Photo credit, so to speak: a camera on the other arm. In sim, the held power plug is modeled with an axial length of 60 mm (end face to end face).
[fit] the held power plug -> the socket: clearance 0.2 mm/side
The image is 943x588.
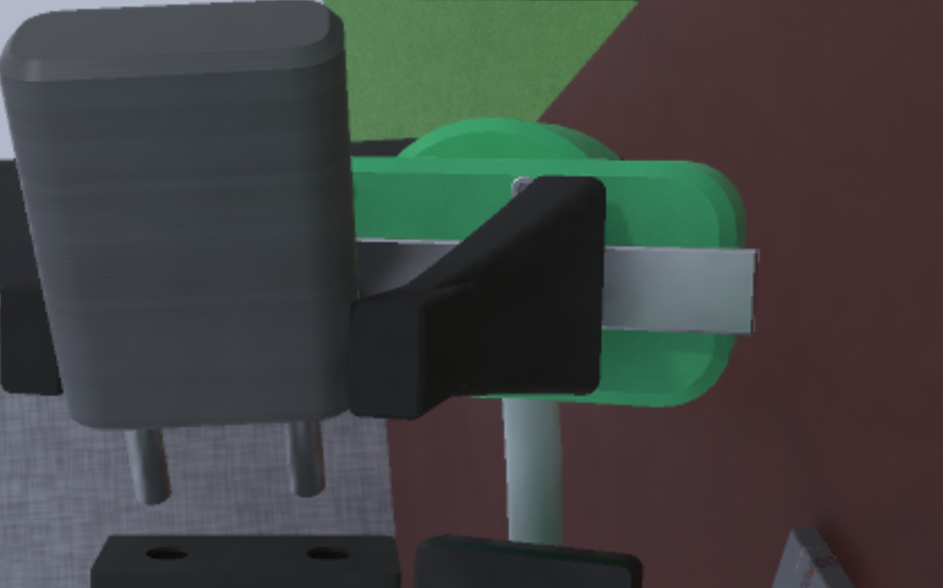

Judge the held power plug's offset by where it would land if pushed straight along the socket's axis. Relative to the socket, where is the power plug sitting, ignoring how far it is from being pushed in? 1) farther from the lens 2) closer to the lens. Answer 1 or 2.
1
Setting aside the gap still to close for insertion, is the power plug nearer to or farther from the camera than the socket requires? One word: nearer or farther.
farther
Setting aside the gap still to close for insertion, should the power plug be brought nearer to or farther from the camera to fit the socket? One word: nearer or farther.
nearer
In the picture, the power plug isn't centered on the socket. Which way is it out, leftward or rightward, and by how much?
Leftward, 2 mm
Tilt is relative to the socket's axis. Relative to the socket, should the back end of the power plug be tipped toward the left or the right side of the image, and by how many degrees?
Toward the right side, 5 degrees
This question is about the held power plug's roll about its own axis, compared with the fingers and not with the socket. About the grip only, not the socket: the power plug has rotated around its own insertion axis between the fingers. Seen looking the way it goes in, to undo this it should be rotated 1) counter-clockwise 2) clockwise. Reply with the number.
2
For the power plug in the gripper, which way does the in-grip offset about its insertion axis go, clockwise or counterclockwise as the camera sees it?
counterclockwise
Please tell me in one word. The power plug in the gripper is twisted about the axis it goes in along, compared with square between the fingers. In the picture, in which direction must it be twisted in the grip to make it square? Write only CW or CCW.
CW
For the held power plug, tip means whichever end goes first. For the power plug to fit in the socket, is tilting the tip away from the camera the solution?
No
